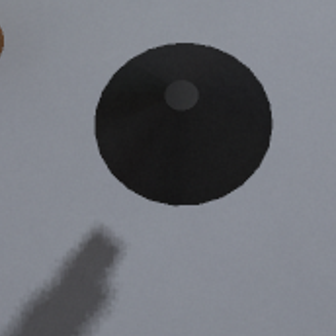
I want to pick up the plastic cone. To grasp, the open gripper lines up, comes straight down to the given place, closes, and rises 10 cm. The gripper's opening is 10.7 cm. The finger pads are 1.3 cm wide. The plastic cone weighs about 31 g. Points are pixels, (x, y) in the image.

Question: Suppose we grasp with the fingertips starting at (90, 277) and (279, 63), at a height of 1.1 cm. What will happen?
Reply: It slips out of the fingers as they lift.
